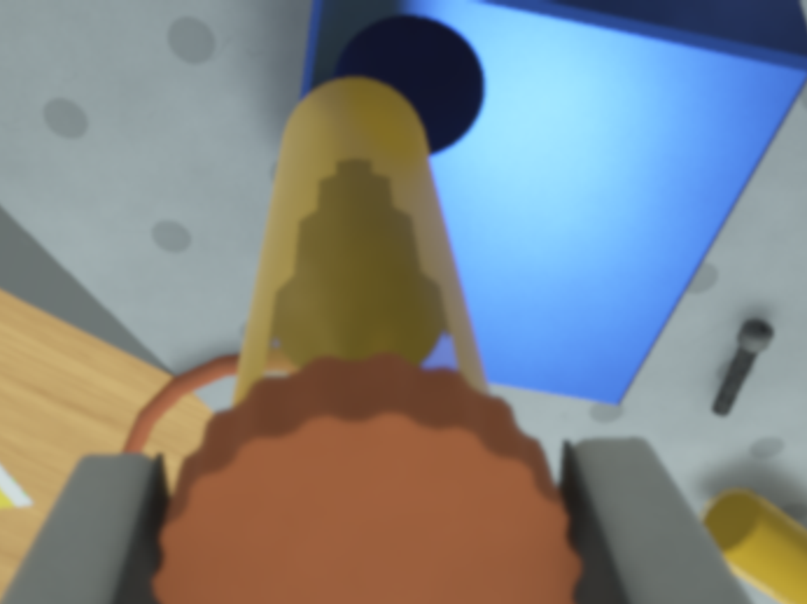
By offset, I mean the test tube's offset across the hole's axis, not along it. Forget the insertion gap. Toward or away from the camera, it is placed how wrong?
Too far away from the camera

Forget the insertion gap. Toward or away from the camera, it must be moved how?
Toward the camera

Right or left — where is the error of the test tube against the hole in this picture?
Left

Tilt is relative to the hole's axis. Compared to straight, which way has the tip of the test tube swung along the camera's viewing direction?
Away from the camera

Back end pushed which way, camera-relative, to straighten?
Away from the camera.

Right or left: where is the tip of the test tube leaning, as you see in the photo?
left
